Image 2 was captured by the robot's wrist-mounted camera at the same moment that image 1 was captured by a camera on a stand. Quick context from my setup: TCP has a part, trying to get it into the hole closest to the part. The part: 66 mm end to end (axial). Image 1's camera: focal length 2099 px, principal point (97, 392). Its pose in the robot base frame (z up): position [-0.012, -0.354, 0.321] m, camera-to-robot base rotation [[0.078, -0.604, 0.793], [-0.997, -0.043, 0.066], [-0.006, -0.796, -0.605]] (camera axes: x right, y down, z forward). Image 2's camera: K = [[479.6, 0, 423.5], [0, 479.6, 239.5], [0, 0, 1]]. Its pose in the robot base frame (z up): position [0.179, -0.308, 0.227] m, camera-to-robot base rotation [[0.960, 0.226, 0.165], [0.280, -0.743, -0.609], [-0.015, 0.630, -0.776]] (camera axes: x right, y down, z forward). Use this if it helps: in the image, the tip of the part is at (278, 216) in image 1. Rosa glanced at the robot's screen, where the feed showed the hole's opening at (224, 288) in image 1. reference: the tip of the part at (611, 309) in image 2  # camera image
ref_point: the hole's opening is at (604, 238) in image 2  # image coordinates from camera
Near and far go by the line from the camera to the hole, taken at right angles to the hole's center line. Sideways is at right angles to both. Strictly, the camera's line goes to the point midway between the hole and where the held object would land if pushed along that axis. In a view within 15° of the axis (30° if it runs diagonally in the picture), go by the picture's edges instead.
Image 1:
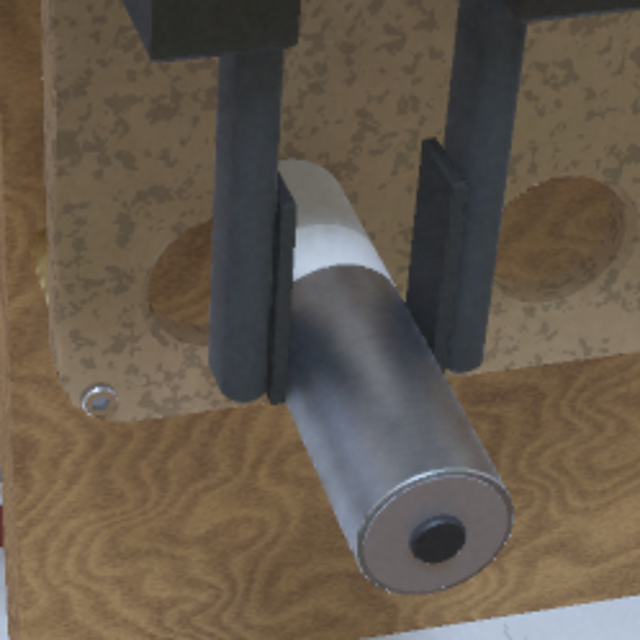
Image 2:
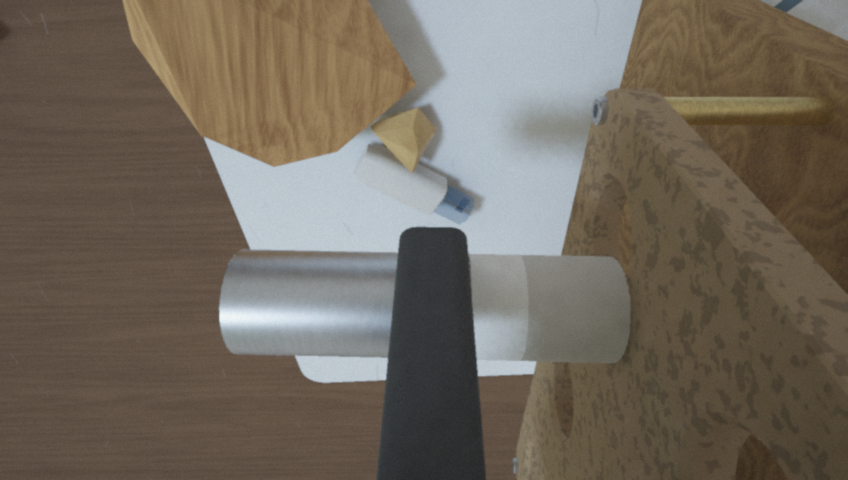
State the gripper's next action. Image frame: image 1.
Move the part 10.8 mm left and 7.0 mm away from the camera. Then guide it straight in.
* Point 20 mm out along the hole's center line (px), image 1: (264, 374)
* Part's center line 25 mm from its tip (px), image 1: (331, 324)
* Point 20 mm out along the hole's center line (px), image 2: (495, 238)
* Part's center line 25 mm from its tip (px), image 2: (467, 305)
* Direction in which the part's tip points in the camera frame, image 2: [1.00, 0.02, -0.02]
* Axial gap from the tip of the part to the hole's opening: 0.3 mm
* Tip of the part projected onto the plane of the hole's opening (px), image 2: (612, 309)
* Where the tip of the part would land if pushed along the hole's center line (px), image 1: (277, 215)

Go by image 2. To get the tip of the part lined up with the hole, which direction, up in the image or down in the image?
Up

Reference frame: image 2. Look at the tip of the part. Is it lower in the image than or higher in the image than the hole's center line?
Lower
